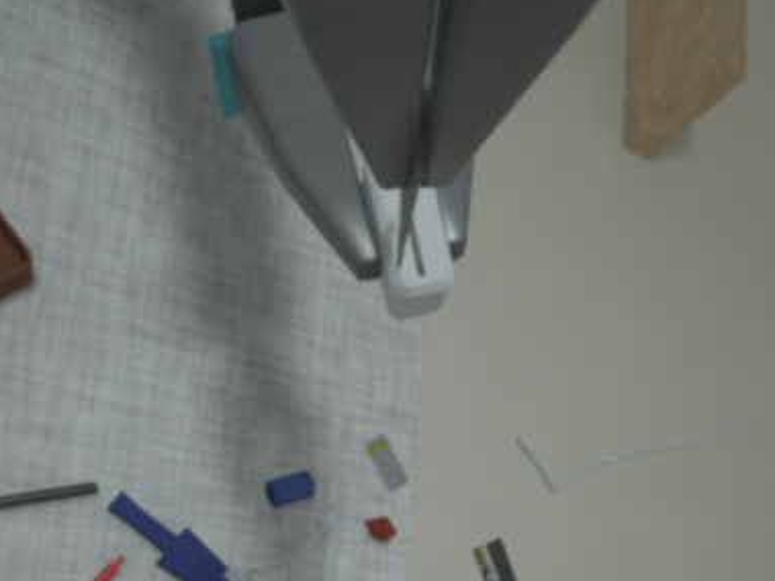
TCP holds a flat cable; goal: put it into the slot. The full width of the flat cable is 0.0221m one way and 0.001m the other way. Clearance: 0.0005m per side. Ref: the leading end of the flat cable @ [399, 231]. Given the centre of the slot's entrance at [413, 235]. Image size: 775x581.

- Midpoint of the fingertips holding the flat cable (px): [414, 172]
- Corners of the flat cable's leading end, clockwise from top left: [399, 188], [403, 188], [399, 274], [395, 274]
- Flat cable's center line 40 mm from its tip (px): [421, 127]
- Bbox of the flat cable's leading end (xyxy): [395, 188, 403, 274]
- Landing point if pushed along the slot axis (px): [395, 249]
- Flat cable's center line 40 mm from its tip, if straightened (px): [425, 114]
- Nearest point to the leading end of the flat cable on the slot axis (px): [417, 217]
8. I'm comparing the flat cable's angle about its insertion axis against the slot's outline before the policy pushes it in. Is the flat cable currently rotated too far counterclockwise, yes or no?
No.
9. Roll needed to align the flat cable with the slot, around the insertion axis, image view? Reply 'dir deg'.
ccw 15
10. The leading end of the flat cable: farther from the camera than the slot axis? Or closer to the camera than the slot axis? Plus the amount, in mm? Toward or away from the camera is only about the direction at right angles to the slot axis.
Closer, 5 mm
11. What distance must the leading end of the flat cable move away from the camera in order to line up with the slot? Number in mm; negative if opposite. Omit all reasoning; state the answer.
5
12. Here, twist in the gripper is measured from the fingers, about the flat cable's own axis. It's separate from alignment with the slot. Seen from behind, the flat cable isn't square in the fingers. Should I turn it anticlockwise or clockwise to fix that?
anticlockwise
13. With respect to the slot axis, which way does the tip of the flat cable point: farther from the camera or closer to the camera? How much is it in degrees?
Farther, 4°
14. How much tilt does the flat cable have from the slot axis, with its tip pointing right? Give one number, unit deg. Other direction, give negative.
0
